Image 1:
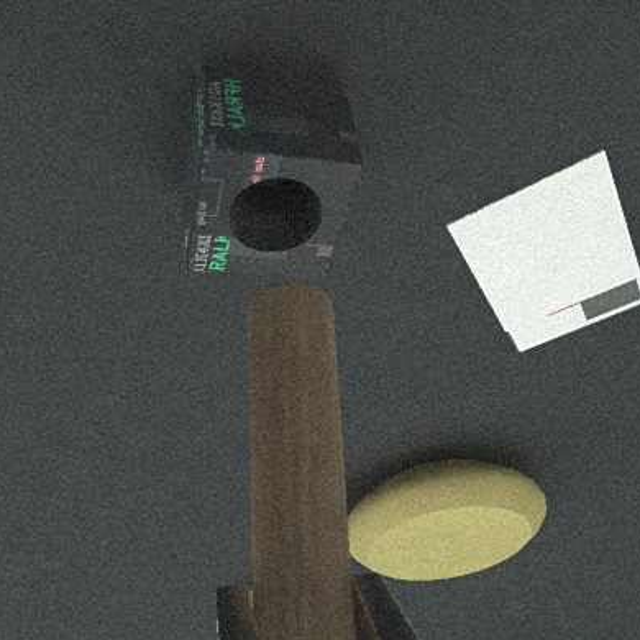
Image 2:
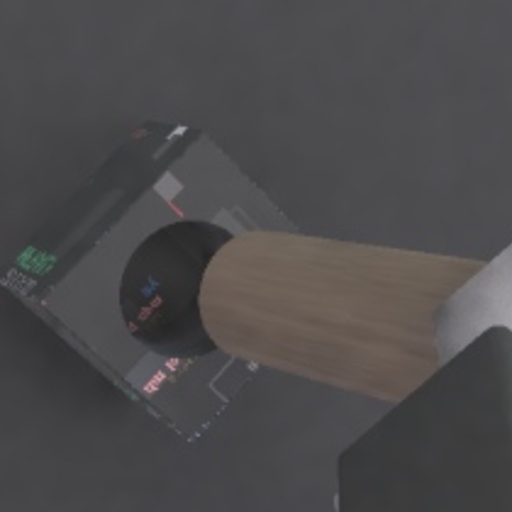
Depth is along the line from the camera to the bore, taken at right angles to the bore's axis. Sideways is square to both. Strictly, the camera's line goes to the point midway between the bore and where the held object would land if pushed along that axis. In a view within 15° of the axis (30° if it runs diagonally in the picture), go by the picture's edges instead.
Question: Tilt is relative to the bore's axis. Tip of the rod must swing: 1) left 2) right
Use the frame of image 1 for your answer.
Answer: 1
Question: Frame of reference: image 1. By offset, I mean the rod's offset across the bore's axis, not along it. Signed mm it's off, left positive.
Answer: -0.8 mm
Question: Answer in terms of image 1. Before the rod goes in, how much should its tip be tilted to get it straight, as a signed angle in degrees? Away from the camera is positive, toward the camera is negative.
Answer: +5°
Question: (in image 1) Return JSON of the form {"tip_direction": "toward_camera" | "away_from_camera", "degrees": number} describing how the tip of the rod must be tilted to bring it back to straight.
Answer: {"tip_direction": "away_from_camera", "degrees": 5}
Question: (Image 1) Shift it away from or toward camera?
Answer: Toward
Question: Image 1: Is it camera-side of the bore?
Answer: No.
